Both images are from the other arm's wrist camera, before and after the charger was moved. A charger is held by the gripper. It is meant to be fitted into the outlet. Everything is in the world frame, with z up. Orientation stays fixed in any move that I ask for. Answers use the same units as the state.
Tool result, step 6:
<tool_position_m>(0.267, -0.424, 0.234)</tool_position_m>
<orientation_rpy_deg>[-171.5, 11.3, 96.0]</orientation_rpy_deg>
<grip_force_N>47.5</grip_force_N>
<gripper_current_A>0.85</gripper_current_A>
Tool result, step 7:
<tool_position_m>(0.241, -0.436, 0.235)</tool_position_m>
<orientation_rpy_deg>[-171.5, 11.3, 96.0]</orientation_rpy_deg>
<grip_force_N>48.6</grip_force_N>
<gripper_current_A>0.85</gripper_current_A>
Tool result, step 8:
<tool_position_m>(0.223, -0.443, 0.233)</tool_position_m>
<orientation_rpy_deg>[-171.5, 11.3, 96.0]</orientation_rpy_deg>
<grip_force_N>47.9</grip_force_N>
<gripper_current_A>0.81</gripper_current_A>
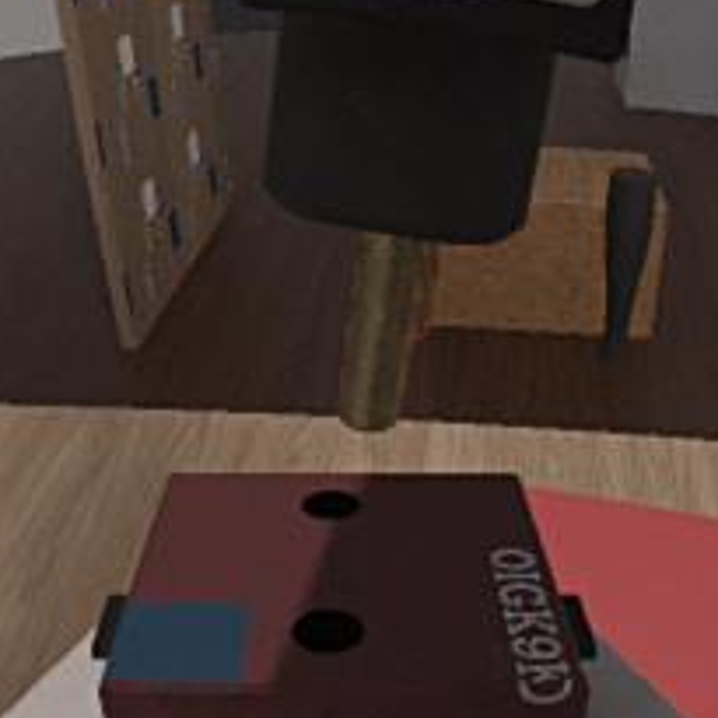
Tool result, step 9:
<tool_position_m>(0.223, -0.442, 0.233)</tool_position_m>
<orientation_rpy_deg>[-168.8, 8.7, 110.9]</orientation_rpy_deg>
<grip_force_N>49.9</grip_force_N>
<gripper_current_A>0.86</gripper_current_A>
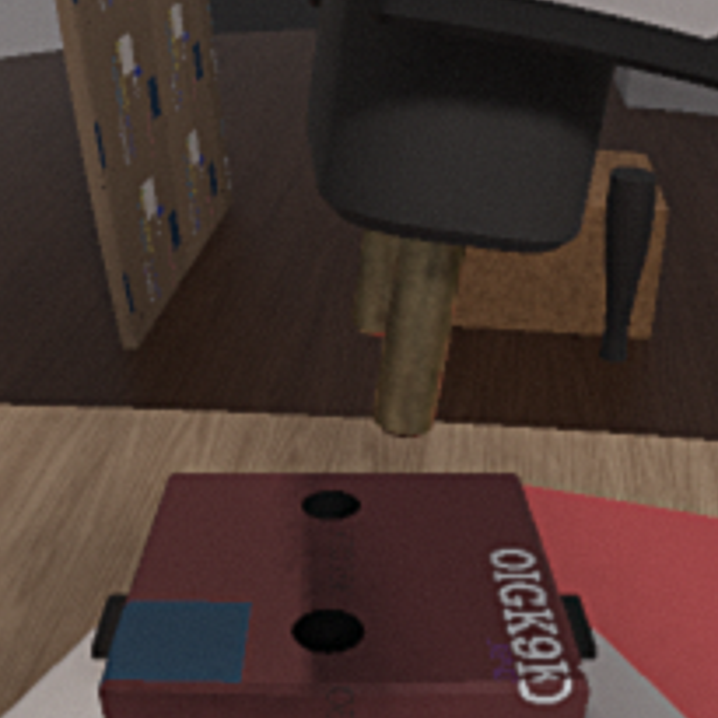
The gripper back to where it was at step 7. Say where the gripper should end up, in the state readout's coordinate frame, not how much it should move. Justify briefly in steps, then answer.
Now at (0.223, -0.442, 0.233)
Move by (0.018, 0.006, 0.002)
x: 0.223 + 0.018 = 0.241
y: -0.442 + 0.006 = -0.436
z: 0.233 + 0.002 = 0.235
=> (0.241, -0.436, 0.235)
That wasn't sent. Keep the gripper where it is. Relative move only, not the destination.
(0.000, 0.000, 0.000)
